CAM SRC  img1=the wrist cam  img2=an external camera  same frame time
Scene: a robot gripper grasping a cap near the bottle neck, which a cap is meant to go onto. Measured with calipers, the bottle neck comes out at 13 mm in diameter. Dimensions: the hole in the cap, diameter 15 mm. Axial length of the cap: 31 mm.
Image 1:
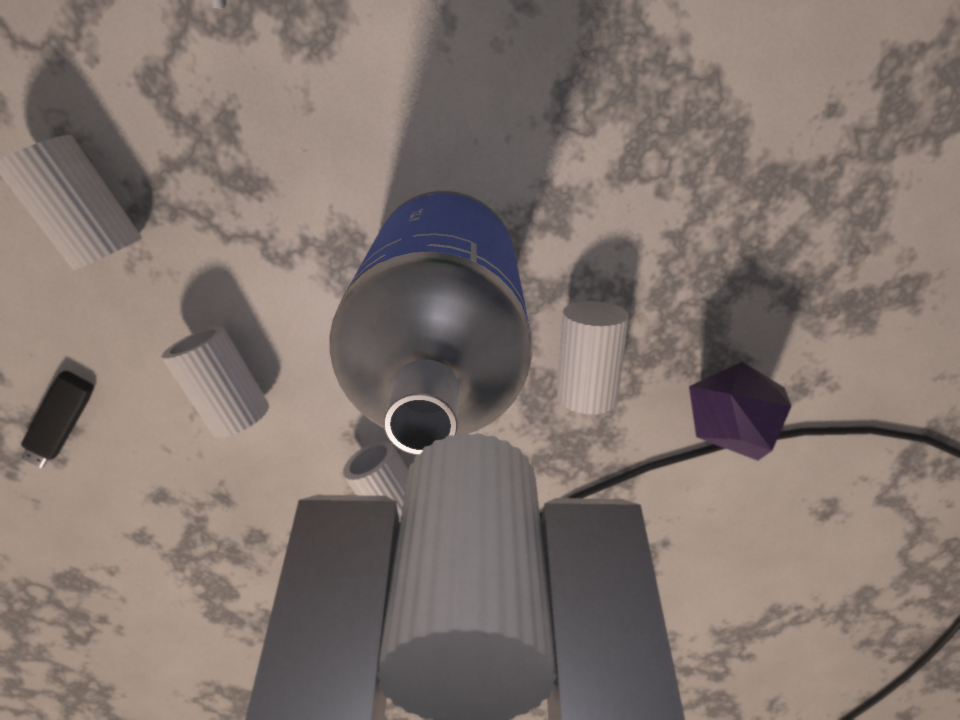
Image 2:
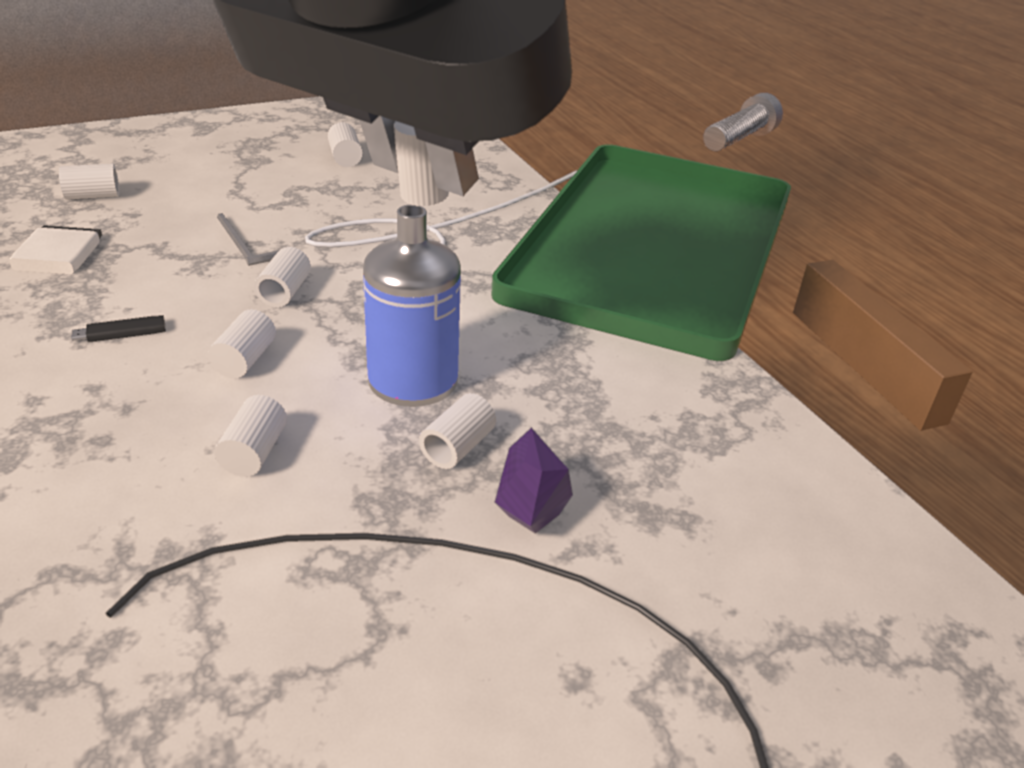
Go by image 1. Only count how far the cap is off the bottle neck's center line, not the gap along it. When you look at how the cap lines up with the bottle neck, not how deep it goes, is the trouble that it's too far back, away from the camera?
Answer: Yes
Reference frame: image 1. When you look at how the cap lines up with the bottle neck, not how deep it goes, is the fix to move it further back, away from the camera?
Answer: No
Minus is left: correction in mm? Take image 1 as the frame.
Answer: -9.2 mm
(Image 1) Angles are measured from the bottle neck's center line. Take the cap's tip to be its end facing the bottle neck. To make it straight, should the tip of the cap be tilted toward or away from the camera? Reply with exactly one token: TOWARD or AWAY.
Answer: AWAY
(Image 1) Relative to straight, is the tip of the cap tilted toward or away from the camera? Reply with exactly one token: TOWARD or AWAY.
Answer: TOWARD
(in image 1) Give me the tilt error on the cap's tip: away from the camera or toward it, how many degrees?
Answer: Toward the camera, 5°
